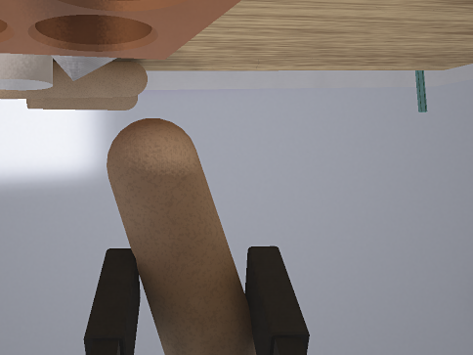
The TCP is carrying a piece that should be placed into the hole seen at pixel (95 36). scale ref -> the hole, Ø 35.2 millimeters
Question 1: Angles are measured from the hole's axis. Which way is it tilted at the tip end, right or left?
left
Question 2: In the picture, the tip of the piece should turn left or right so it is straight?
right
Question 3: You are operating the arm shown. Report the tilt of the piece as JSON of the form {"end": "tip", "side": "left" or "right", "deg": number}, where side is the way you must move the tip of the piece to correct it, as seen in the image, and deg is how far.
{"end": "tip", "side": "right", "deg": 16}
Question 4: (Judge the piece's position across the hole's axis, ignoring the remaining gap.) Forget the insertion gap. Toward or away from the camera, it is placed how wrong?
Too far away from the camera
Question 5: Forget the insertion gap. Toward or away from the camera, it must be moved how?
Toward the camera
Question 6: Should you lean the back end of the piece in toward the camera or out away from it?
away
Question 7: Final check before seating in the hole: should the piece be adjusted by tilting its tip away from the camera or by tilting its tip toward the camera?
It should be adjusted by tilting its tip 3° toward the camera.
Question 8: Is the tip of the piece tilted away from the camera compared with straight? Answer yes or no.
yes
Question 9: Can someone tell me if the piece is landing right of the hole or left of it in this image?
It's landing right of it.
